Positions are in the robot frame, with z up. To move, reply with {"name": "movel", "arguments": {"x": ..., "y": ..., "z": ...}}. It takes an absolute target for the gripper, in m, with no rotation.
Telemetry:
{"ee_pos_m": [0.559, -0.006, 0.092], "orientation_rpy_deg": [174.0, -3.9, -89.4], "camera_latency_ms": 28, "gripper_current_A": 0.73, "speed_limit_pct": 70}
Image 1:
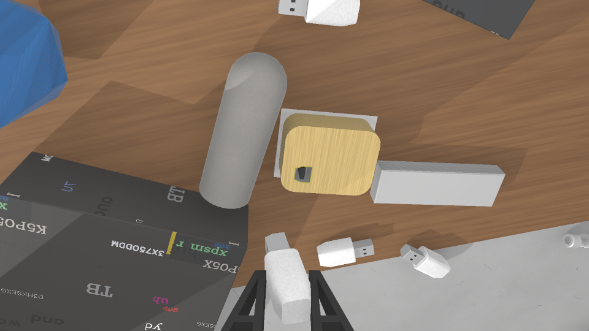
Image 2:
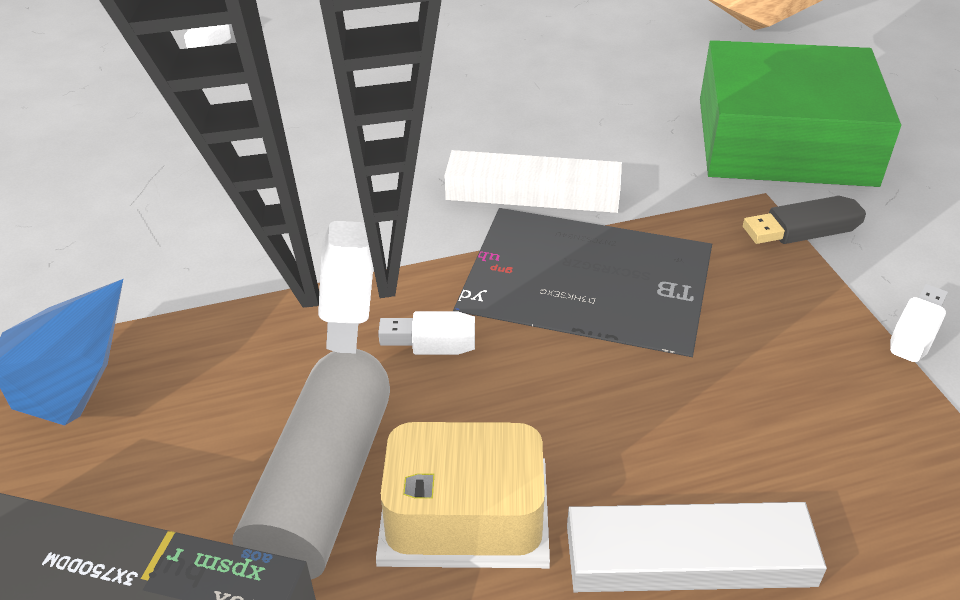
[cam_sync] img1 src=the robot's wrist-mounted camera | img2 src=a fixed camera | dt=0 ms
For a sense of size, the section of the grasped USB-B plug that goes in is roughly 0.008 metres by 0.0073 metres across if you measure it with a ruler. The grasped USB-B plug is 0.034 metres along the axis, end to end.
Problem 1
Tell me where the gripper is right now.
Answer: [0.559, -0.006, 0.092]
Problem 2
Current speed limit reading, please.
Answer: 70%
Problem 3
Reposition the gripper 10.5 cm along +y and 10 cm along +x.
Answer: {"name": "movel", "arguments": {"x": 0.659, "y": 0.099, "z": 0.092}}
